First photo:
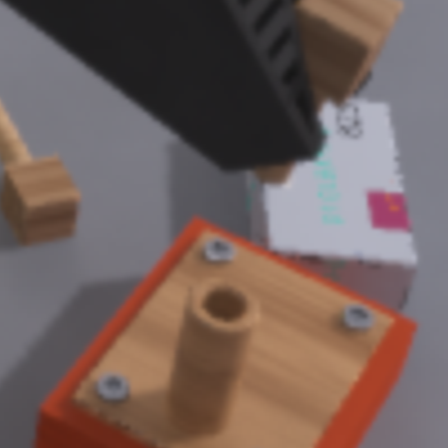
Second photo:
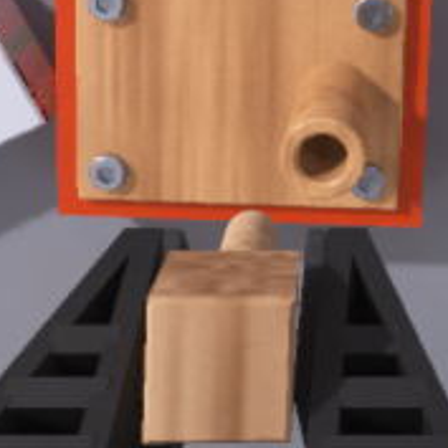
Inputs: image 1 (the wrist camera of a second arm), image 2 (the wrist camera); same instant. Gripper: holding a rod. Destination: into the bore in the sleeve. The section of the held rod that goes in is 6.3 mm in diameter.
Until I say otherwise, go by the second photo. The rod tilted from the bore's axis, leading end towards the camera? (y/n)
no
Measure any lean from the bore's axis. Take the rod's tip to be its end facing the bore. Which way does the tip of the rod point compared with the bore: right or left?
Left
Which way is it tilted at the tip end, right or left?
left
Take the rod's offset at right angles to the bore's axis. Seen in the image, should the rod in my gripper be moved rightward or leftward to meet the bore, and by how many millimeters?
Rightward, 6 mm
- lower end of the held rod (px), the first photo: [270, 171]
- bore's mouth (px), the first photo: [223, 302]
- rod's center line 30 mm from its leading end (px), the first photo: [329, 47]
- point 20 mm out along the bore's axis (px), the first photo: [243, 218]
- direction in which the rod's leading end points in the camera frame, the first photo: [-0.14, 0.68, 0.72]
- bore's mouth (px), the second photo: [322, 159]
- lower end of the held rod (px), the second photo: [251, 236]
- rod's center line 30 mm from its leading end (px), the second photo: [229, 330]
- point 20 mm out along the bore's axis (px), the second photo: [309, 220]
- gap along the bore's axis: 26 mm
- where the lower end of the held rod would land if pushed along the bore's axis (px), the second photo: [278, 154]
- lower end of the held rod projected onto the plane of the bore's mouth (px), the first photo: [243, 282]
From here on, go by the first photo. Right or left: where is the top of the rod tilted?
right
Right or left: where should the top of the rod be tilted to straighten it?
left
